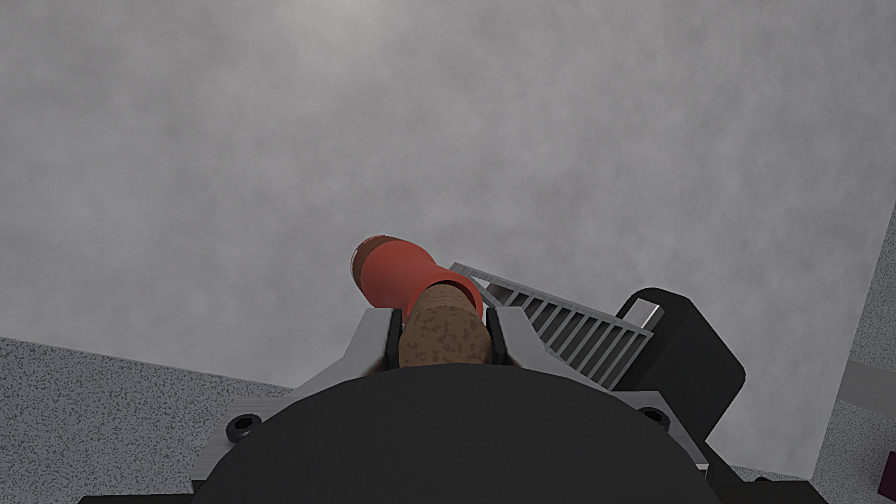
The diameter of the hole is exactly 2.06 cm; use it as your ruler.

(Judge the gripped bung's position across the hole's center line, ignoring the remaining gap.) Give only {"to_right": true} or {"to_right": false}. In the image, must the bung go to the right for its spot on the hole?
{"to_right": true}
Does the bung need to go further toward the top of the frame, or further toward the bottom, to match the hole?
Further toward the bottom
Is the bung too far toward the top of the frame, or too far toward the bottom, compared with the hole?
Too far toward the top
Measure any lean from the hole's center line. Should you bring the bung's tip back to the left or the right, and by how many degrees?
The left, 15°
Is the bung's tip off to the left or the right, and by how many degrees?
The right, 15°
